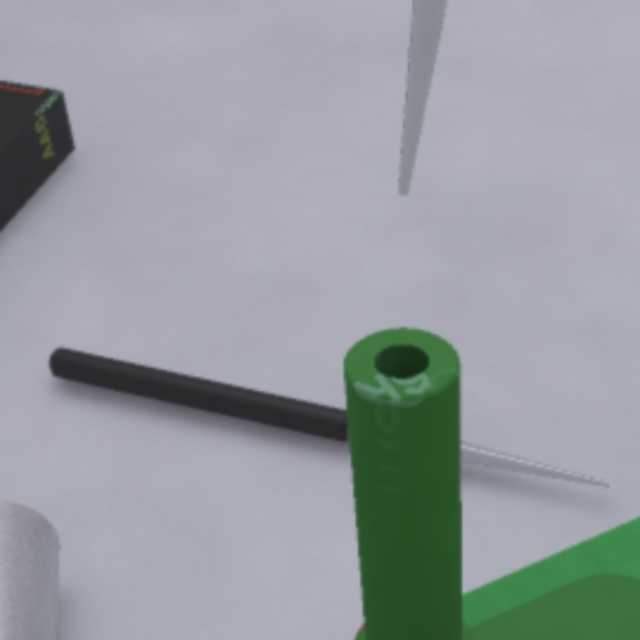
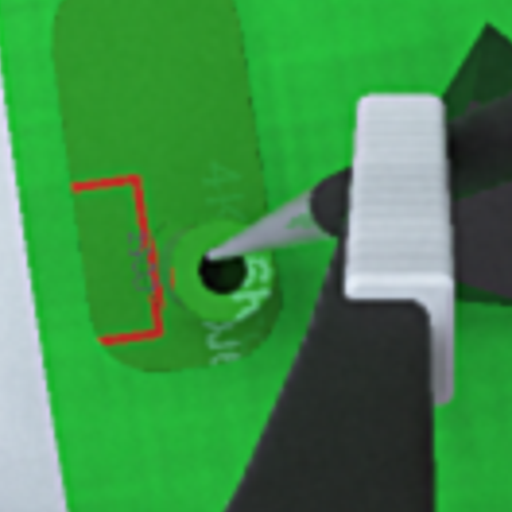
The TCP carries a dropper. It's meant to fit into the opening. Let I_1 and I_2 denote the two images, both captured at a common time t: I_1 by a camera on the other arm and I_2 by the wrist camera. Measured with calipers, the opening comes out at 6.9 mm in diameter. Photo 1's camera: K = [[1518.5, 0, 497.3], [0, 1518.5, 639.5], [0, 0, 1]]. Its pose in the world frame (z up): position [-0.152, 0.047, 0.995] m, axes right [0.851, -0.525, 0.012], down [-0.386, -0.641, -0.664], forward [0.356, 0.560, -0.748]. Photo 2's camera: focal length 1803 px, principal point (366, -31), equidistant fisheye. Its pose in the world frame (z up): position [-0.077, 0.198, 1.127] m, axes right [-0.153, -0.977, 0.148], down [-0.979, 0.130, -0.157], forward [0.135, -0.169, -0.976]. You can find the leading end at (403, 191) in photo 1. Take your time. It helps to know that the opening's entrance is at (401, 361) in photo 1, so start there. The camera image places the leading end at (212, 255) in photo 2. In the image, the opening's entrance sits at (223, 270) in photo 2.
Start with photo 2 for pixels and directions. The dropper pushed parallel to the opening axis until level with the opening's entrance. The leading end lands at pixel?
(202, 255)

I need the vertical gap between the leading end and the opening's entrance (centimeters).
2.16 cm

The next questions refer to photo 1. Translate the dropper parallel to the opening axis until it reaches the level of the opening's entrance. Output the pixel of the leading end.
(409, 344)

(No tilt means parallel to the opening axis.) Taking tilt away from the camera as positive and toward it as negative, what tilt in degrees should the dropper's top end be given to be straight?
+7.8°

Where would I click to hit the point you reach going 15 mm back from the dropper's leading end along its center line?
(418, 79)

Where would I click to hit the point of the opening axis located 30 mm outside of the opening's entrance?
(391, 140)

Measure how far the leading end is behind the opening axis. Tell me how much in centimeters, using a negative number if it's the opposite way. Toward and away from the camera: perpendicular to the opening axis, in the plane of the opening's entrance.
0.34

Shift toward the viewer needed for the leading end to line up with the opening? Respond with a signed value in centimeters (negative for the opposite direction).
0.34

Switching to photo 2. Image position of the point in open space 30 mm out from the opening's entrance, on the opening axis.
(240, 272)

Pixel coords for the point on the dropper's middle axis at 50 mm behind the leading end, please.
(330, 209)

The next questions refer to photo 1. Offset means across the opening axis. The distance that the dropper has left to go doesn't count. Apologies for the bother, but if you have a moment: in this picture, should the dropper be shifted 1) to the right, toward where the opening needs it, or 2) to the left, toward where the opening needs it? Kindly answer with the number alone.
2

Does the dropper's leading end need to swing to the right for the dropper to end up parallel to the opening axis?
yes

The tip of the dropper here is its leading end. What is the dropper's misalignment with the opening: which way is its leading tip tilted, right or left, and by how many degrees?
Left, 8.3 degrees
